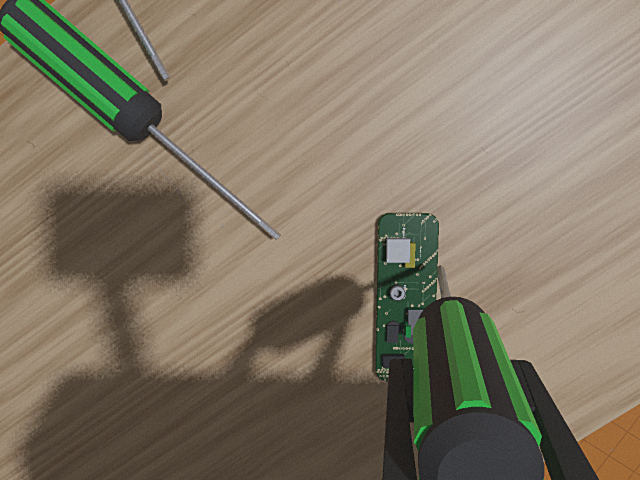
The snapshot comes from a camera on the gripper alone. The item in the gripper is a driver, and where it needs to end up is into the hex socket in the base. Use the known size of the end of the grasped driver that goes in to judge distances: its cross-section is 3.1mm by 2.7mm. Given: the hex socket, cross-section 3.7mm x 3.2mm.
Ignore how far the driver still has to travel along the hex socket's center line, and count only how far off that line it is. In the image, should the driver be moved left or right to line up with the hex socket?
Left
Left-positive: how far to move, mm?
15.3 mm
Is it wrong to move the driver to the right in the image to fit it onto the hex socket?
Yes
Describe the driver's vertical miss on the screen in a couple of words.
Too far up
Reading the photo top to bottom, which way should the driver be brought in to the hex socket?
Toward the bottom
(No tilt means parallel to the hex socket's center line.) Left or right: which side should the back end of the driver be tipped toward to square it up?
Right
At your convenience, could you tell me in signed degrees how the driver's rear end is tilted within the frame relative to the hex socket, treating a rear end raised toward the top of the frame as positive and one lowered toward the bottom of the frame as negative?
-3°
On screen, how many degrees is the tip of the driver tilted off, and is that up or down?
3°, up
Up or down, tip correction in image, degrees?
Down 3°
